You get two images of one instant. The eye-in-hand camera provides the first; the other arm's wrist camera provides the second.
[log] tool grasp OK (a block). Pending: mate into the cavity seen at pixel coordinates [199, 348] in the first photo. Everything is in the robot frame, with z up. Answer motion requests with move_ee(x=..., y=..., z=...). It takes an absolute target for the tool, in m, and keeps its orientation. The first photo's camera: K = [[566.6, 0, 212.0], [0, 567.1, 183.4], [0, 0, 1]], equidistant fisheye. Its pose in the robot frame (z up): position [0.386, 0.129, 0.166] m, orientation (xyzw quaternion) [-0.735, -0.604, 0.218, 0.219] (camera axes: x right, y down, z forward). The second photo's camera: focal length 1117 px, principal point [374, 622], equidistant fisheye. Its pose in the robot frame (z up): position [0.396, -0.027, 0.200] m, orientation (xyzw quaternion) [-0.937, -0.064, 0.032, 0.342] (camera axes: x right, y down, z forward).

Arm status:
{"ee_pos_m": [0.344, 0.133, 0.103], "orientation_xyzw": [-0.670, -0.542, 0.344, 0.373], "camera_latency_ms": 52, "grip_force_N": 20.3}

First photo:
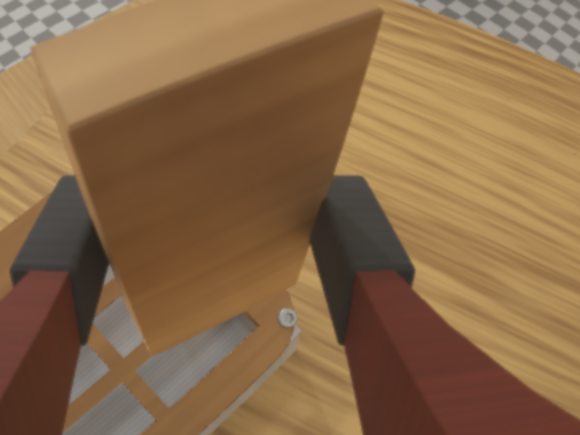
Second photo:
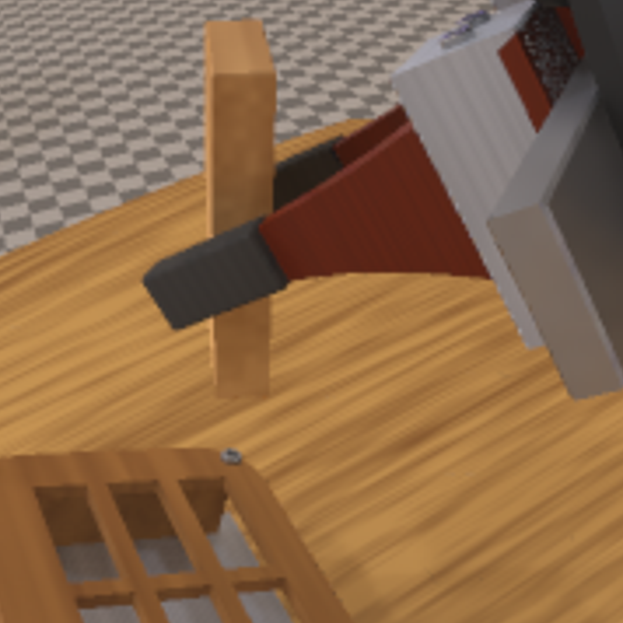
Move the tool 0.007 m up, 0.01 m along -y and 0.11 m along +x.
move_ee(x=0.454, y=0.123, z=0.110)

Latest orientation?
[-0.670, -0.542, 0.344, 0.373]
